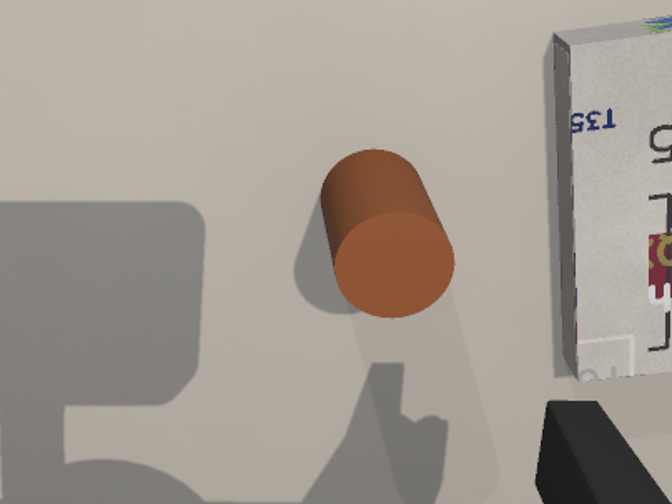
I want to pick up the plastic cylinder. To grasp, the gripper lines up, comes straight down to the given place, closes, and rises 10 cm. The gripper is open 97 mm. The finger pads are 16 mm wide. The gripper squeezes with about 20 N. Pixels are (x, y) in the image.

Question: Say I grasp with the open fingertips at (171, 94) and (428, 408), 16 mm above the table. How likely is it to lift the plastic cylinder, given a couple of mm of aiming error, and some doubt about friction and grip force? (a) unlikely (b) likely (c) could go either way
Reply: a
